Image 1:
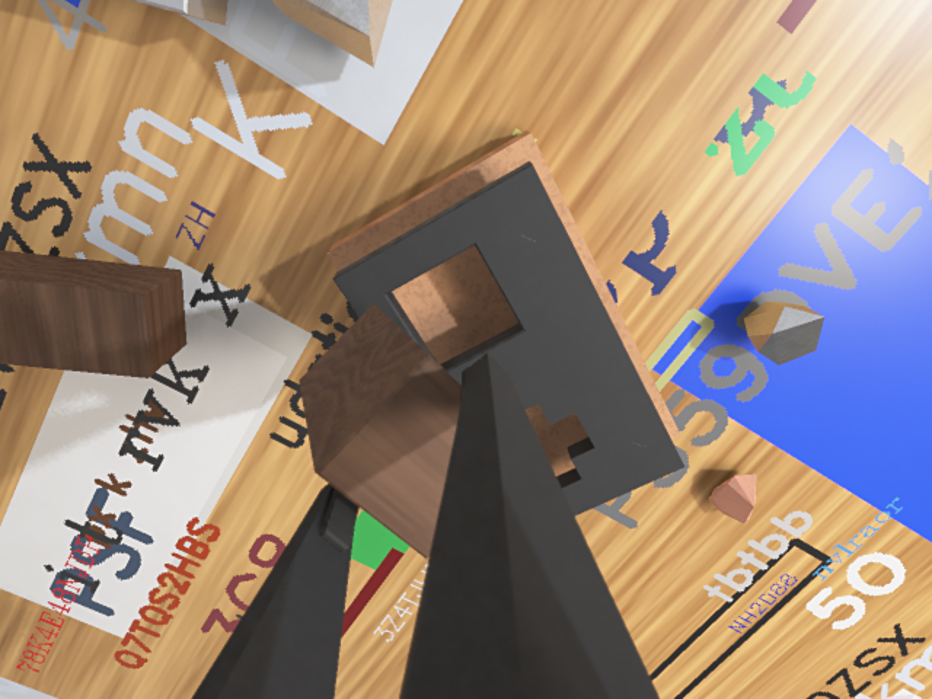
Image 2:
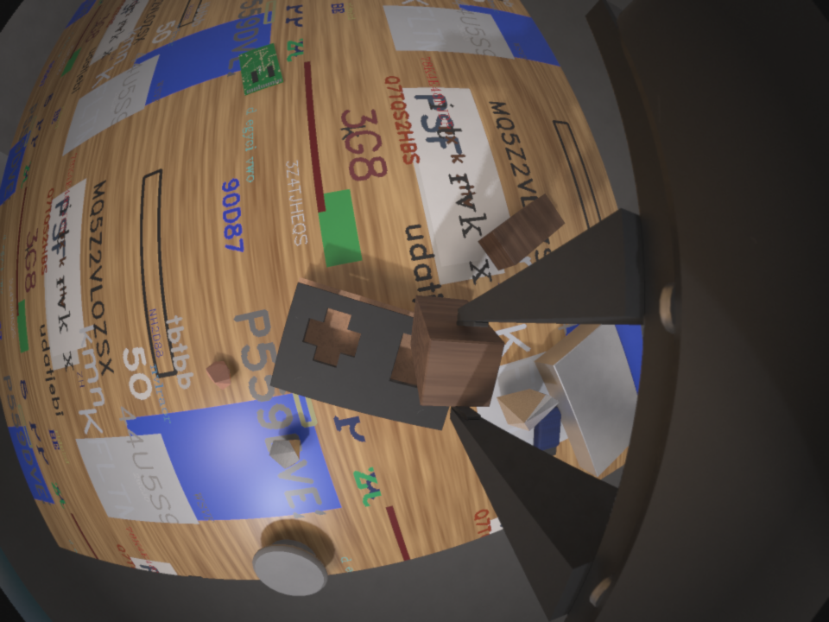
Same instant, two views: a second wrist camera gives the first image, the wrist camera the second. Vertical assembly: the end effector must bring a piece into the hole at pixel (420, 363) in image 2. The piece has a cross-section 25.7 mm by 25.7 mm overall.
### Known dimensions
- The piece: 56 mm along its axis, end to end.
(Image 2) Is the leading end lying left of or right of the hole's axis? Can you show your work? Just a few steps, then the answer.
Leading end at (438, 321), hole at (420, 363)
Gap along the axis ≈ 13.6 mm
Pushed straight in, it lands at (431, 321)
Its miss has a component of 11.8 px right
Scale that way ≈ 1.79 px/mm
Offset = 11.8 / 1.79 = 6.6 mm
=> Right
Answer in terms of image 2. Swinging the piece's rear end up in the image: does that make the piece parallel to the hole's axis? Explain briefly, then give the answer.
Leading end at (438, 321)
50 mm back along its center line: (458, 367)
If it were straight, that would be at (475, 322)
The difference has a component of 45.5 px down in the image
At about 2.82 px/mm, that's 45.5 / 2.82 = 16.1 mm
Its rear end leans asin(16.1 / 50) = 19° that way, so its leading end points up in the image
=> Yes
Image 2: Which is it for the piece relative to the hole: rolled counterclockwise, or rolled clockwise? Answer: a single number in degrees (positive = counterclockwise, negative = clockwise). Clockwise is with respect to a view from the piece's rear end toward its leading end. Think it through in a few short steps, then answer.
Across its leading end, its midline runs from (414, 319) to (461, 323)
Matched to the hole, that would run from (415, 314) to (460, 328)
So it's rolled about 13° counterclockwise
=> 13
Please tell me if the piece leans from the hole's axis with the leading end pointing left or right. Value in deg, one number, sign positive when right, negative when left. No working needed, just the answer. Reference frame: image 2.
6
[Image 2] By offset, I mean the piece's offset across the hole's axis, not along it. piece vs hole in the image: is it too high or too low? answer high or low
high
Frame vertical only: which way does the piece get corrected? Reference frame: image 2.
Toward the bottom
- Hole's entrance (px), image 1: (455, 313)
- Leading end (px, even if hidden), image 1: (373, 375)
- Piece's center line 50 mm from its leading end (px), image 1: (419, 448)
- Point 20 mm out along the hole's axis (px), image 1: (454, 341)
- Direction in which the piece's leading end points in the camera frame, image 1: [-0.30, -0.22, 0.93]
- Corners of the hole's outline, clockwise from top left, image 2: (403, 333), (449, 346), (435, 391), (390, 380)
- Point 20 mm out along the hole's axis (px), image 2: (428, 368)
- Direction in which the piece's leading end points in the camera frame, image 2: [-0.09, -0.29, 0.95]
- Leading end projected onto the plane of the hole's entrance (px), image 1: (380, 353)
